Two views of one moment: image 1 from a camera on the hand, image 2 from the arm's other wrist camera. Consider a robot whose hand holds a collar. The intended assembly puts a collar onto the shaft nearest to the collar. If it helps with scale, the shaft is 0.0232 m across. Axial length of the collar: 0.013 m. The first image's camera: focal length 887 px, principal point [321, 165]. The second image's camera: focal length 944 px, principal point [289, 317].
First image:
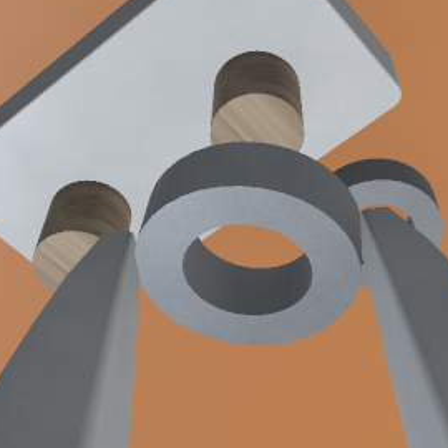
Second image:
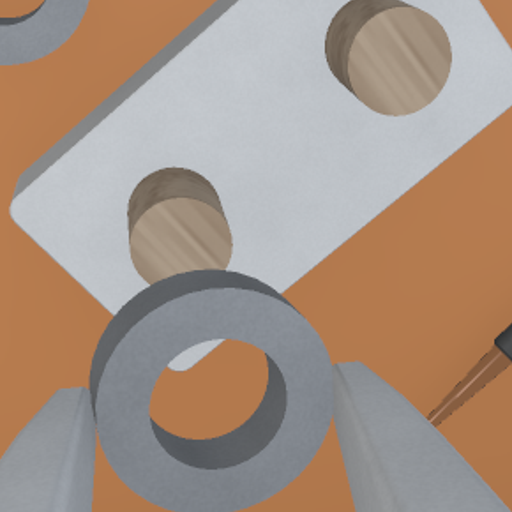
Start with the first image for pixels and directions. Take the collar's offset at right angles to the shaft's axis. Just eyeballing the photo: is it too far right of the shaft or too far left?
It's too far left.
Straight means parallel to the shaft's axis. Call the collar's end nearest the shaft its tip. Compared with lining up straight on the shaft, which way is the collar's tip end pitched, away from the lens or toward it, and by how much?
Toward the lens, 7°
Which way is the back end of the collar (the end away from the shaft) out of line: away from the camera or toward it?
Away from the camera
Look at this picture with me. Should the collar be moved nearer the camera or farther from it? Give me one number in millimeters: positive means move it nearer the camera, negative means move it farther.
-8 mm
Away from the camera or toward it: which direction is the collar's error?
Toward the camera.
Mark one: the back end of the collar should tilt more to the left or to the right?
right
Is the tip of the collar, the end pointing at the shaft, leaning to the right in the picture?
Yes
